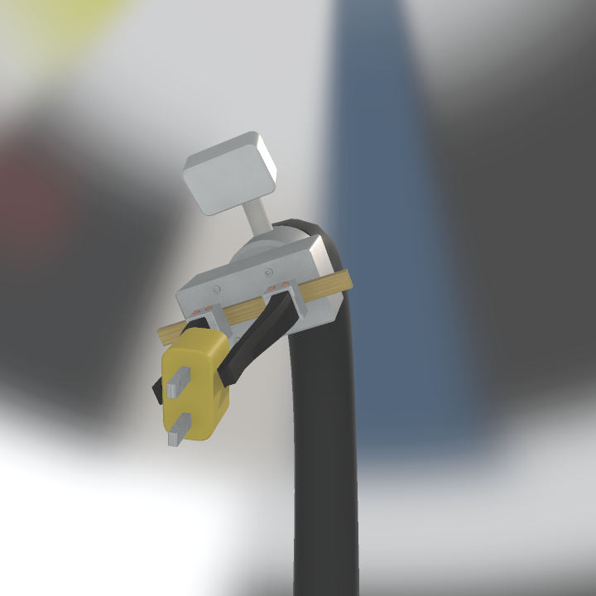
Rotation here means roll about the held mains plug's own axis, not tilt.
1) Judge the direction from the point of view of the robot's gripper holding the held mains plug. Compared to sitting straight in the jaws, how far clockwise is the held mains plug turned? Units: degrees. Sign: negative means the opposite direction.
-22.7
